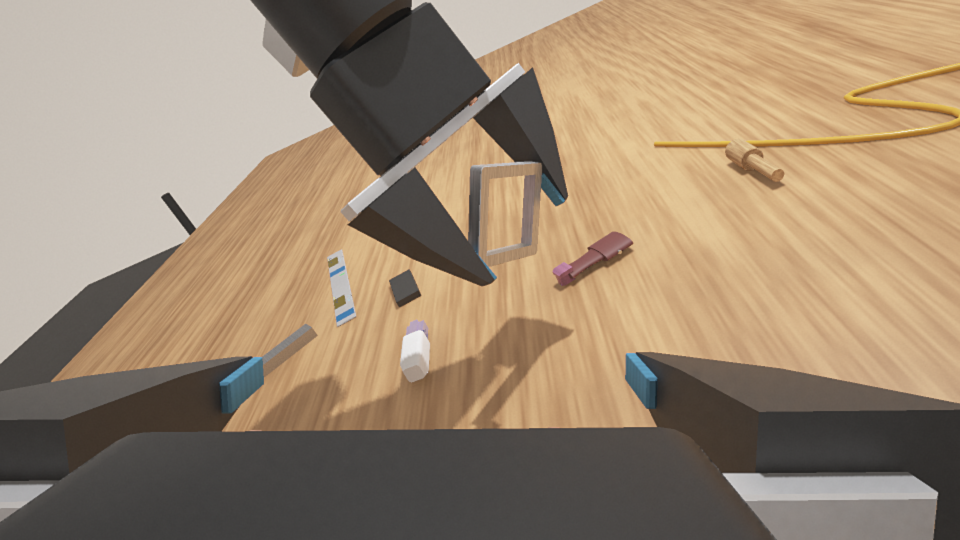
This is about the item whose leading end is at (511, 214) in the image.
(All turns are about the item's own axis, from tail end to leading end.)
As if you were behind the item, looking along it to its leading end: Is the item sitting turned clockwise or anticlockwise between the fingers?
anticlockwise
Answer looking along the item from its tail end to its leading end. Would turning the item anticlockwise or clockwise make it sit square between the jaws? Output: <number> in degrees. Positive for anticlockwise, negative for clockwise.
-29.6
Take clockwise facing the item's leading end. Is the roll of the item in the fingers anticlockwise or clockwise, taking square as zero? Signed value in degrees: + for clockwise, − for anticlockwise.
29.6
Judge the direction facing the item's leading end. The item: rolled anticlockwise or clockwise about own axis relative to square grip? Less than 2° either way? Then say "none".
clockwise
